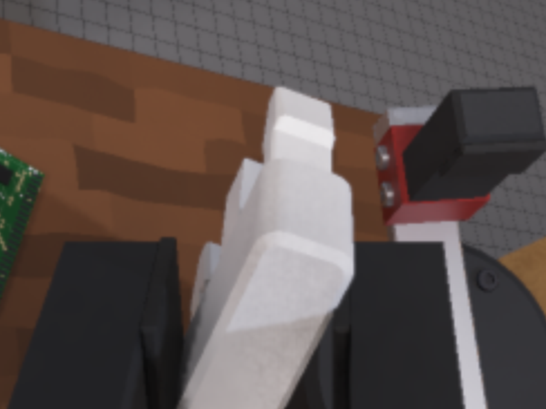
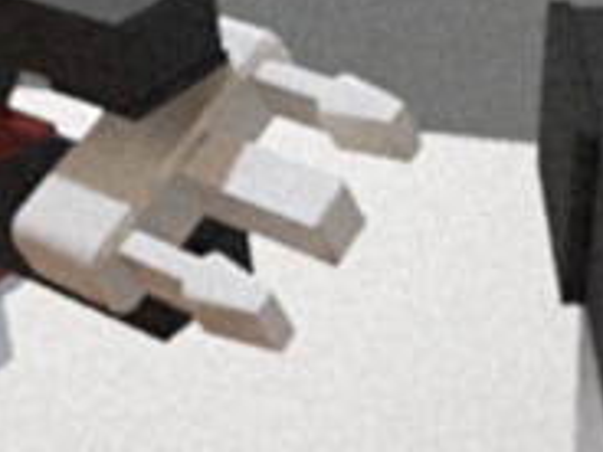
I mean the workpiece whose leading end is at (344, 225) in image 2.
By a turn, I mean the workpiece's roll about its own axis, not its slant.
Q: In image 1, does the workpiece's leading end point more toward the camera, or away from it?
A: Away

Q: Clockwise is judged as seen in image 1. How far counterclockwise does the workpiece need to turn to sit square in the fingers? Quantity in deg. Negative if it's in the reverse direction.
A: 22.7

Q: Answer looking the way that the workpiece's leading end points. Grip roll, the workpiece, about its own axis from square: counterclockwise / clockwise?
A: Clockwise
